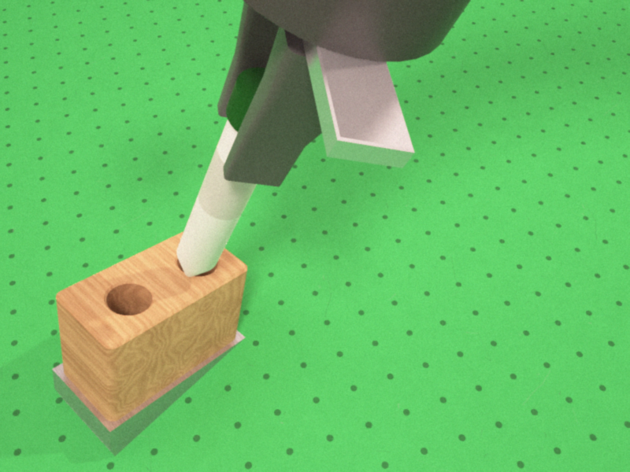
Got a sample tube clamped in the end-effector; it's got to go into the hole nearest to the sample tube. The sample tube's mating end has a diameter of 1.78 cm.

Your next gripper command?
Tilt the sample tube's back end 9.9 deg left and 15.6 deg away from the camera, pivoting on its leading end. Move the sample tube 0.3 cm right and 1.1 cm away from the camera. Then push it straight in.
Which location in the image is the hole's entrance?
[197, 261]
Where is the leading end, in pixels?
[189, 272]
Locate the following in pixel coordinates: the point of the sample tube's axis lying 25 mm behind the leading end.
[202, 243]
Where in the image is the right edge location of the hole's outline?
[218, 262]
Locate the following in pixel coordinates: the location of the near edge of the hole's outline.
[196, 274]
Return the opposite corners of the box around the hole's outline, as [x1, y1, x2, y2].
[177, 247, 217, 275]
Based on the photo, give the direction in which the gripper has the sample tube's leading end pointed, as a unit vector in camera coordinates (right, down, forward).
[-0.38, 0.54, 0.76]
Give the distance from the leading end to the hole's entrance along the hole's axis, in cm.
0.3 cm
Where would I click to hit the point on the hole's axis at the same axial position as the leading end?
[198, 256]
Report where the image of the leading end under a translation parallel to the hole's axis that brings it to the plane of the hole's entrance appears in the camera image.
[189, 276]
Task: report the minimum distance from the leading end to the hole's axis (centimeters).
1.1 cm
